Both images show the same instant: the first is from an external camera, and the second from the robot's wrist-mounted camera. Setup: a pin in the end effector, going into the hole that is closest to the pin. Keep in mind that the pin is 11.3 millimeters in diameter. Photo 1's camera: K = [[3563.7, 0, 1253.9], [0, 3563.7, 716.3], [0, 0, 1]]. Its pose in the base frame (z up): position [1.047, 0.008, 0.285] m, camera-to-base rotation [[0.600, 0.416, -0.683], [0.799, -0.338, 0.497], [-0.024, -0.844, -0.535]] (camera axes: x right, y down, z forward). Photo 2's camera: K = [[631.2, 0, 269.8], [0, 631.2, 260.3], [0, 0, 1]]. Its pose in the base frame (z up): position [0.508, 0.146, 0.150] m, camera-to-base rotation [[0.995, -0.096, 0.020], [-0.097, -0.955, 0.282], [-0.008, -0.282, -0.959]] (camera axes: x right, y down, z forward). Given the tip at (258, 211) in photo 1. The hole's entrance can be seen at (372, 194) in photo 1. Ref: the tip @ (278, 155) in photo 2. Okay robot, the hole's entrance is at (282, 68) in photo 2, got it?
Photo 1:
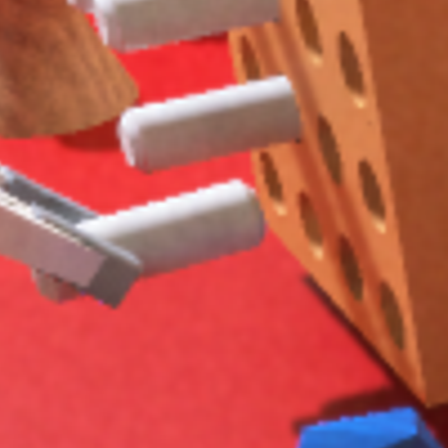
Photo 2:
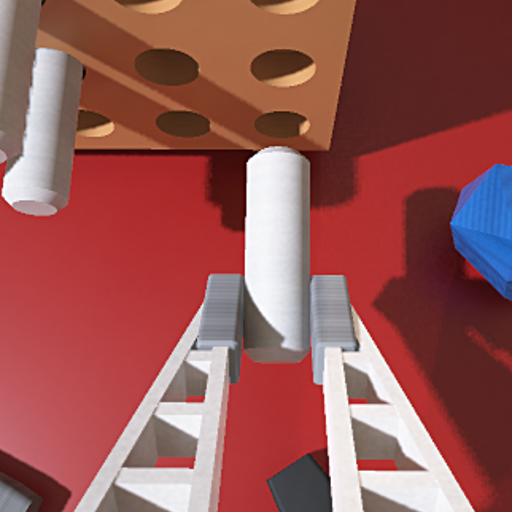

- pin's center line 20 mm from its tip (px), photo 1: (138, 244)
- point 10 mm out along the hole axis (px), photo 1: (314, 208)
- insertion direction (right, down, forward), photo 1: [0.86, -0.29, 0.42]
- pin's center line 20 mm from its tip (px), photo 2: (277, 262)
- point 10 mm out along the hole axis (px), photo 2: (282, 115)
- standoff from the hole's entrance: 19 mm
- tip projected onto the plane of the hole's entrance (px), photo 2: (279, 63)
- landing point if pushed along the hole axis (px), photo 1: (369, 185)

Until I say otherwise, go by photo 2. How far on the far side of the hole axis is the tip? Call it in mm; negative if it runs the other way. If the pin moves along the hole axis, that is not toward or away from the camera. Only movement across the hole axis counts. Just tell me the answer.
-2

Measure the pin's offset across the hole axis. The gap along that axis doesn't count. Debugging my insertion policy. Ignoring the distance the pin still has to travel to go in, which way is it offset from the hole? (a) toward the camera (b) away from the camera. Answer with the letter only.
a

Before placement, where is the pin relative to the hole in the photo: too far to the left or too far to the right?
It's too far to the left.

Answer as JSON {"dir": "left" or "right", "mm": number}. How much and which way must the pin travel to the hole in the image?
{"dir": "right", "mm": 1}

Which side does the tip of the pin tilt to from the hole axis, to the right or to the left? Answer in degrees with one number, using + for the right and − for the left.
0

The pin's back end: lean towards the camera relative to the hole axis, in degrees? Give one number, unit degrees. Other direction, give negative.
-3

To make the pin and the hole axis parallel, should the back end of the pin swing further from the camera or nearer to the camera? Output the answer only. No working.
nearer
